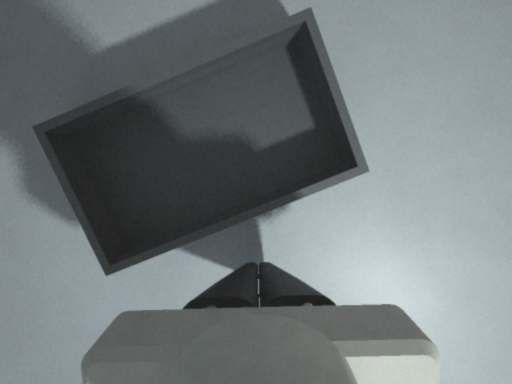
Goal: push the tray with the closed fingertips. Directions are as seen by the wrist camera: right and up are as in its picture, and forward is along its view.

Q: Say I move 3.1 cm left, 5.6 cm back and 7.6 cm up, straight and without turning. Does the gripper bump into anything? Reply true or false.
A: true
